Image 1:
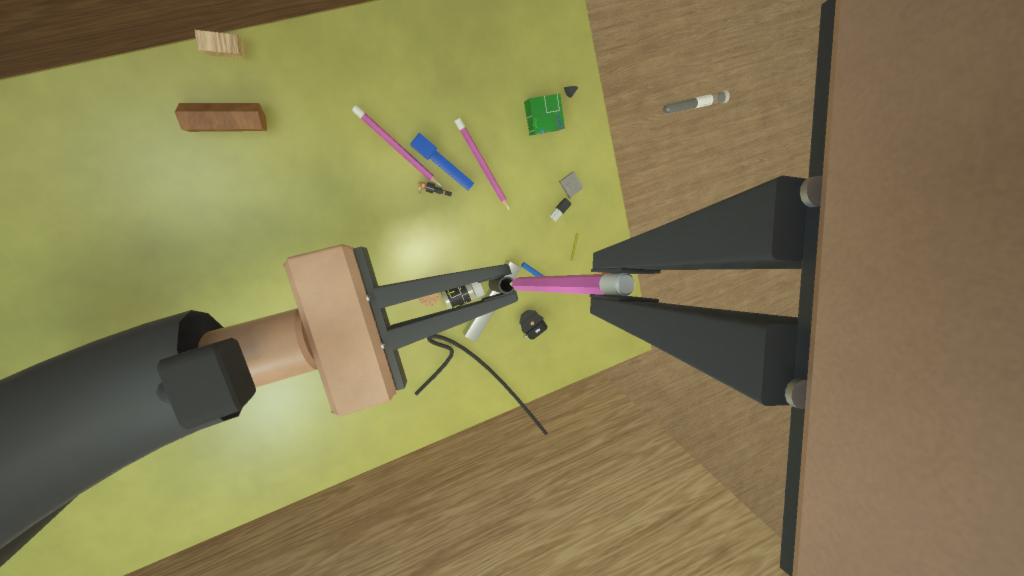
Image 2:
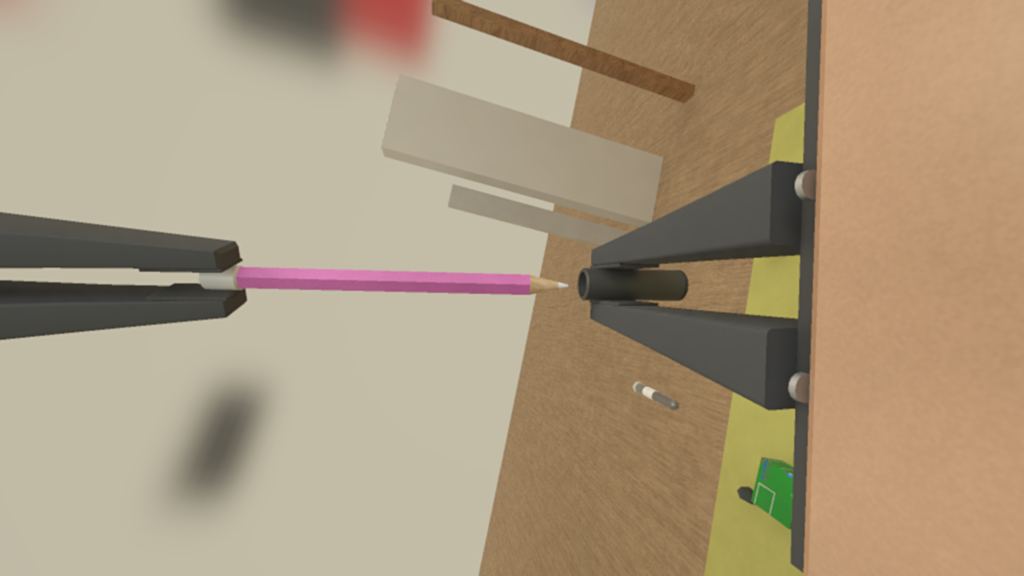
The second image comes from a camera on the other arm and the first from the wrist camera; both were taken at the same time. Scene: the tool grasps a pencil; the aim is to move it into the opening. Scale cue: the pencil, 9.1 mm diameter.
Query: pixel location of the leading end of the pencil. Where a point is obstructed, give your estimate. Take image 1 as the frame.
(510, 283)
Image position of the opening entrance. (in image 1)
(506, 285)
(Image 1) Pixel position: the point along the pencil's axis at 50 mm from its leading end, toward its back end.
(538, 283)
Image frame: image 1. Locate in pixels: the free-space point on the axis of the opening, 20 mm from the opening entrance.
(513, 285)
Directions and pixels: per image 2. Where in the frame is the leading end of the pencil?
(567, 285)
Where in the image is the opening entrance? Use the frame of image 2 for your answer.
(582, 284)
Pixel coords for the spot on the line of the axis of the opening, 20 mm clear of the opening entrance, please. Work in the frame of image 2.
(532, 283)
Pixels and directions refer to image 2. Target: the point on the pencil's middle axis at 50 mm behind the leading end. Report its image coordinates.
(438, 282)
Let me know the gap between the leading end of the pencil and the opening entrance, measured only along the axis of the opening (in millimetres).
5.4 mm
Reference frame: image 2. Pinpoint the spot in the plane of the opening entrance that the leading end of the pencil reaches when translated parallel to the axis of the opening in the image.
(580, 286)
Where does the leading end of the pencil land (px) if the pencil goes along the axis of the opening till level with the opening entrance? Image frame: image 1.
(508, 283)
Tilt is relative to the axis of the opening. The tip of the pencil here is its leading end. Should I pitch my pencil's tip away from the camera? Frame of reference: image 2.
Yes.
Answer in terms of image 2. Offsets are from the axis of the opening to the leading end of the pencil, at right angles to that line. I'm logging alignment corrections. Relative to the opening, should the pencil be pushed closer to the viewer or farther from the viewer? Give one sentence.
It should be pushed closer to the viewer.
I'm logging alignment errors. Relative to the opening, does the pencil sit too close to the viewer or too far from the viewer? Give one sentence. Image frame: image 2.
It sits too far from the viewer.
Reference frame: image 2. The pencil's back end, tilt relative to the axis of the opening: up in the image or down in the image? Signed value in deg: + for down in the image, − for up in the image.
-1
